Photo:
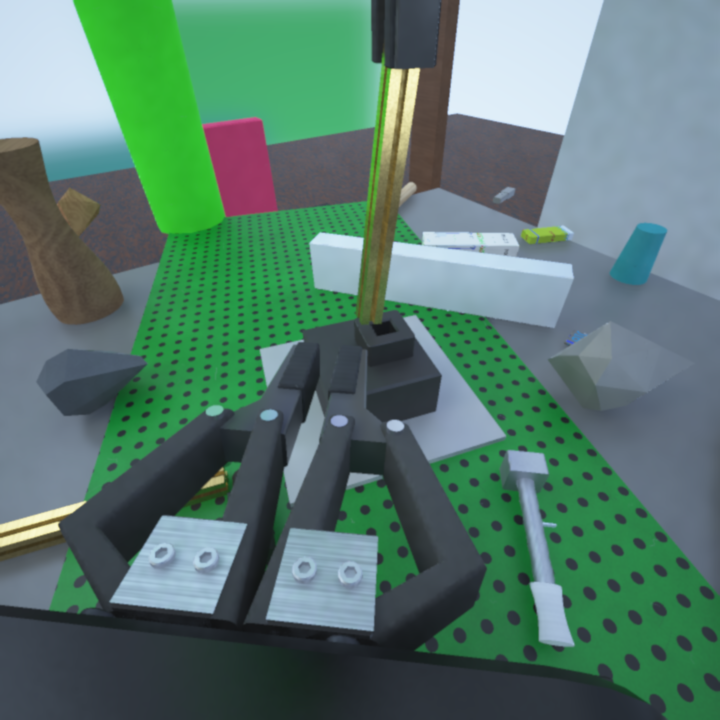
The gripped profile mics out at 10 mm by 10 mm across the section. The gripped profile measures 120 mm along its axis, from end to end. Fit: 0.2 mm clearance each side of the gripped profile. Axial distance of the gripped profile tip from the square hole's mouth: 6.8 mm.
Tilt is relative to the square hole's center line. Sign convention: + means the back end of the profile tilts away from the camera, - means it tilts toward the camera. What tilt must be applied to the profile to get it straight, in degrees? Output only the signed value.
-7
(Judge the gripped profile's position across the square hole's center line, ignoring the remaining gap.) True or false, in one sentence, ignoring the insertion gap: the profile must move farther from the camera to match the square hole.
True, it must move farther from the camera.
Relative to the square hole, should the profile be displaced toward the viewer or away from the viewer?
Away from the viewer
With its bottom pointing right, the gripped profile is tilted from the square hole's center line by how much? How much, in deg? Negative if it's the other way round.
-7
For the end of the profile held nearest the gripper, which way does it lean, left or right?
right
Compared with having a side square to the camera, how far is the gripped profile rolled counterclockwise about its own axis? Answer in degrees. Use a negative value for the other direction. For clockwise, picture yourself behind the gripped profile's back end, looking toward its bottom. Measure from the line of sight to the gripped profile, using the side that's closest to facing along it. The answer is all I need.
22
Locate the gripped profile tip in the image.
(368, 318)
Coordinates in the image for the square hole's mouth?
(383, 326)
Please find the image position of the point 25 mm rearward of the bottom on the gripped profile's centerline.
(374, 270)
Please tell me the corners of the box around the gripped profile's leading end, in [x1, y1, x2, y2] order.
[355, 313, 381, 324]
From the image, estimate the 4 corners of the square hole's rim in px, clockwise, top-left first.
(370, 323), (389, 318), (397, 330), (377, 335)
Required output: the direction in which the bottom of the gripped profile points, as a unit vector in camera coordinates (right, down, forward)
[-0.10, 0.82, 0.56]
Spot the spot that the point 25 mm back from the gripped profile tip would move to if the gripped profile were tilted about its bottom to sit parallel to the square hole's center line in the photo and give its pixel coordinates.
(367, 272)
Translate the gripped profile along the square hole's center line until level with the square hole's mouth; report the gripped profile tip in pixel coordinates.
(368, 330)
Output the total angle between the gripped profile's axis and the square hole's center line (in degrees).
10
